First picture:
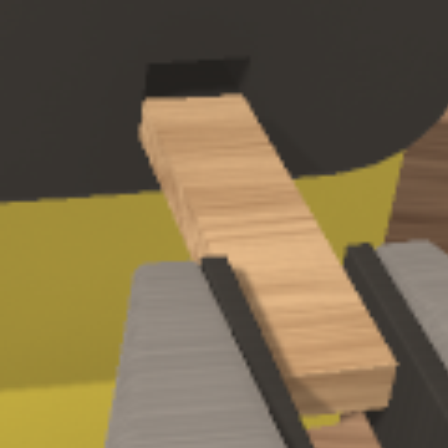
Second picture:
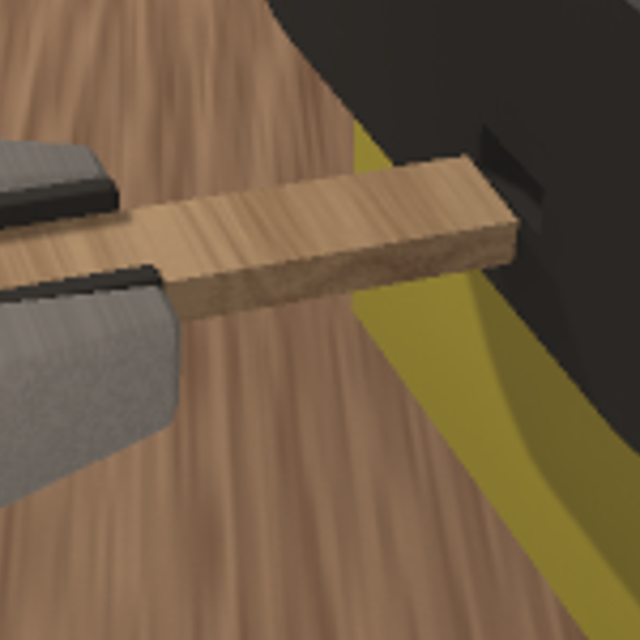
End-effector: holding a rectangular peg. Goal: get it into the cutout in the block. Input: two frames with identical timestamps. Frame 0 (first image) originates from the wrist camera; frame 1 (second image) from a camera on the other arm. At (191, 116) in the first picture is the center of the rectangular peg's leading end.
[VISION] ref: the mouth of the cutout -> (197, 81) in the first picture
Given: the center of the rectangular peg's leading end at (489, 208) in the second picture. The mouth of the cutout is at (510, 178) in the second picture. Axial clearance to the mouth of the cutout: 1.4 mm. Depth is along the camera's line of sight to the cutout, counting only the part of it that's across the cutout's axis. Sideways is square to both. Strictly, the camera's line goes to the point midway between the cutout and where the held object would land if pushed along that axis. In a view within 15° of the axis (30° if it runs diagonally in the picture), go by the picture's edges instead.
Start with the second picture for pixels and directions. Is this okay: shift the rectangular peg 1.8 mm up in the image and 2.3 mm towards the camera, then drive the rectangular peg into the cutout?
No. Tilt the rectangular peg's rear end 4.9 deg down in the image, pivoting on its leading end. Then make that move, and slide it straight in.
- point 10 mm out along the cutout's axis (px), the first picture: (230, 140)
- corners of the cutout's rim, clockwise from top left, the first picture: (147, 64), (251, 56), (244, 97), (142, 105)
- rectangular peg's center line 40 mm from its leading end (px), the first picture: (324, 381)
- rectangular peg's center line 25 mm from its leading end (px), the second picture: (180, 260)
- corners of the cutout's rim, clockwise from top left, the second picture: (481, 121), (543, 188), (540, 236), (479, 168)
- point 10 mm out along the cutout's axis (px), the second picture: (393, 208)
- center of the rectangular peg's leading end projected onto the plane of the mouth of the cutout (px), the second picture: (504, 204)
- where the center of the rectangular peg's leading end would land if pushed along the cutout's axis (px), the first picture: (187, 108)
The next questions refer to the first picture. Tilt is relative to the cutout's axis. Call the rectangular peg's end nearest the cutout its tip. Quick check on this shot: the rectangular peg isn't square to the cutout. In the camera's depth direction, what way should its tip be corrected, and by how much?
Toward the camera, 4.9°
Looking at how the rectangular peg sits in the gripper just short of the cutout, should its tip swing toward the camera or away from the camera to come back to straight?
Its tip should swing 4.9° toward the camera.
